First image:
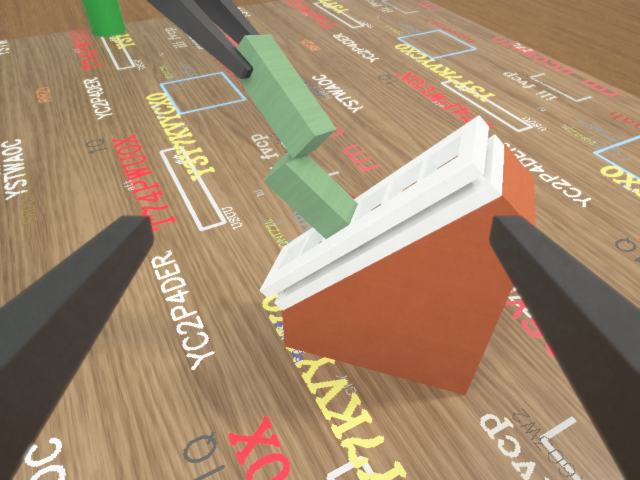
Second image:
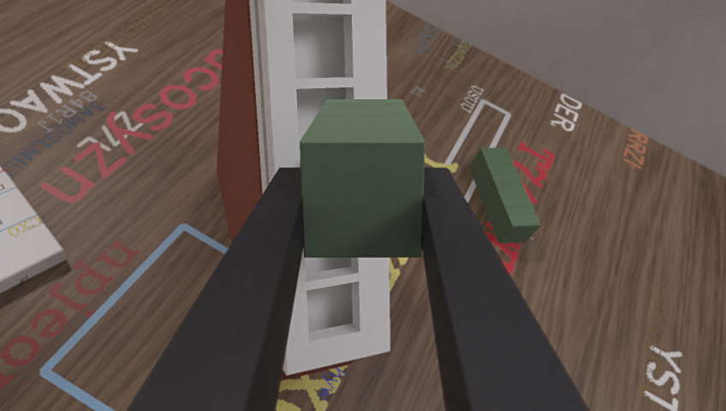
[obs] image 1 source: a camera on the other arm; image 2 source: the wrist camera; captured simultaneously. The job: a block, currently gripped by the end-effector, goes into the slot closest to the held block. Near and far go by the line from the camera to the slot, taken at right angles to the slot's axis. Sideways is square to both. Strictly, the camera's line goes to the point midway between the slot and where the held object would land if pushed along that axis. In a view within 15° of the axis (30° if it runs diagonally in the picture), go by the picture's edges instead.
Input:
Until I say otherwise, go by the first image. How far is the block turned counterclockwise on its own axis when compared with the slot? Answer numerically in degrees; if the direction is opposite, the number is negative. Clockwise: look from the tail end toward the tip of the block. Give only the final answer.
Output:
-1

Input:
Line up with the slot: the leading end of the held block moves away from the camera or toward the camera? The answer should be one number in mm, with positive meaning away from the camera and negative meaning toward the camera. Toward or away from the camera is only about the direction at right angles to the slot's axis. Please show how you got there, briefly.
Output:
The first image: tip at [315, 143], slot at [371, 202]
The second image: tip at [364, 136], slot at [326, 118]
Let g be the gap along the axis, d the offset away from the first image's camera, and s the offset downward in the first image
s ≈ -0.8 mm
In the first image it looks 39.9 mm out along the axis: 0.95 g + 0.31 d = 39.9
In the second image it looks 2.5 mm across the axis (down is positive): 0.74 d + 0.67 s = 2.5
Solving: g = 40.7 mm, d = 4.1 mm
Answer: -4.1

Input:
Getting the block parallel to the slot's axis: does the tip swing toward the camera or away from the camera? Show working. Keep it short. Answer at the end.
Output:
If it were straight, the block would be seen about 81° from end-on
It's seen about 102° from end-on
Its tail end leans 102 - 81 = 21° away from the camera, so its tip points toward the camera
Answer: away

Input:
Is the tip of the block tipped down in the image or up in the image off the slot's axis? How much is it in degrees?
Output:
down, 10°

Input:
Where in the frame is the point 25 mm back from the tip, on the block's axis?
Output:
[286, 102]

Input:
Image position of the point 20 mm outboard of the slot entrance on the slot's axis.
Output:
[344, 175]

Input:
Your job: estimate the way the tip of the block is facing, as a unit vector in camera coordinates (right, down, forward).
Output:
[0.57, 0.82, -0.02]

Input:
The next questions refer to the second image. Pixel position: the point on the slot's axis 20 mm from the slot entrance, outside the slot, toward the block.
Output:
[349, 122]

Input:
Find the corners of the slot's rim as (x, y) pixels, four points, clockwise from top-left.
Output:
[296, 88], [353, 87], [355, 146], [299, 150]

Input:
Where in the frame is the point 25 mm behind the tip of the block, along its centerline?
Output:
[363, 156]

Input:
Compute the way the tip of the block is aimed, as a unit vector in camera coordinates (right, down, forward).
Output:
[0.00, -0.29, 0.96]

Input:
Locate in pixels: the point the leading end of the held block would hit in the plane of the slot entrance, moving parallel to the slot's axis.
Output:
[315, 124]

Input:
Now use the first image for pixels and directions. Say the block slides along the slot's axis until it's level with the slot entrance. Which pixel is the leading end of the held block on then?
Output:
[370, 199]

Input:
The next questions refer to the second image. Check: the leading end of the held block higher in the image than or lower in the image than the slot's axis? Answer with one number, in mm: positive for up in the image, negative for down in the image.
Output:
-2.6

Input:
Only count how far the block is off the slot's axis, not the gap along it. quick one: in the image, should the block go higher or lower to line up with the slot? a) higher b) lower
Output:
a
